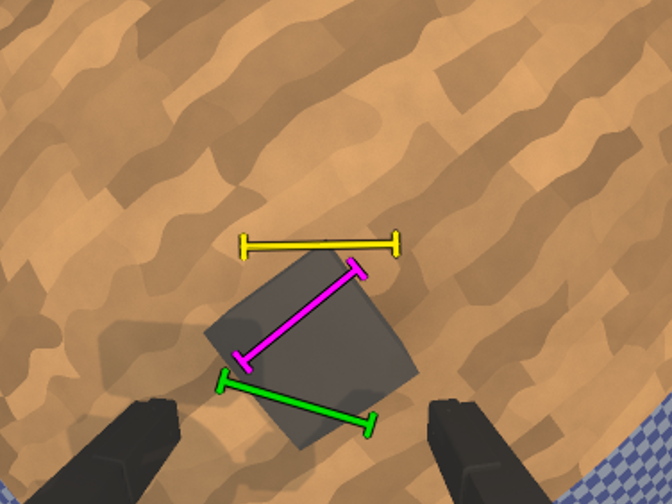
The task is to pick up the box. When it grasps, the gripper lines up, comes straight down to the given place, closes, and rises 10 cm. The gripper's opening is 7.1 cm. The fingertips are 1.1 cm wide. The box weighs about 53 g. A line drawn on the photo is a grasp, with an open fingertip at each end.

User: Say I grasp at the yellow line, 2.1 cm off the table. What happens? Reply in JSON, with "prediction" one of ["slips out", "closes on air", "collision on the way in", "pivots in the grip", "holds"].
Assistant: {"prediction": "slips out"}
